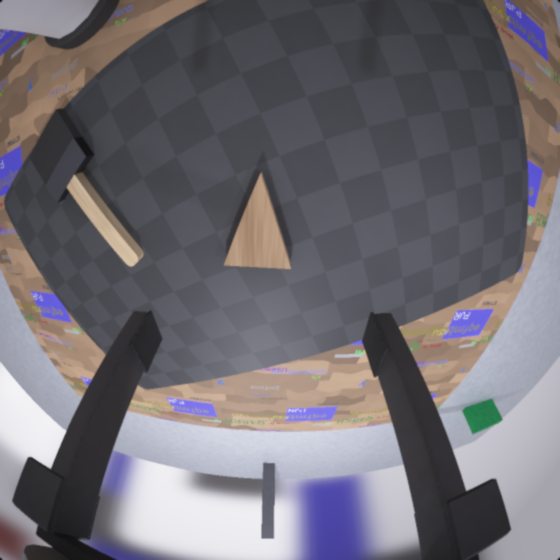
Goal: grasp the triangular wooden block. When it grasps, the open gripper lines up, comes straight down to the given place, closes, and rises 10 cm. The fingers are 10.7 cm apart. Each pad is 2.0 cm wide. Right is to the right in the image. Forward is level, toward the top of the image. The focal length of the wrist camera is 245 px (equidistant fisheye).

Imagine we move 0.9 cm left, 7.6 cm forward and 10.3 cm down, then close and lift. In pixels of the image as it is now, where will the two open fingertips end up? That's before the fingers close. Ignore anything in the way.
(185, 156) and (325, 152)

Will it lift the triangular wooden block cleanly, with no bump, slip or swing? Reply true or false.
false
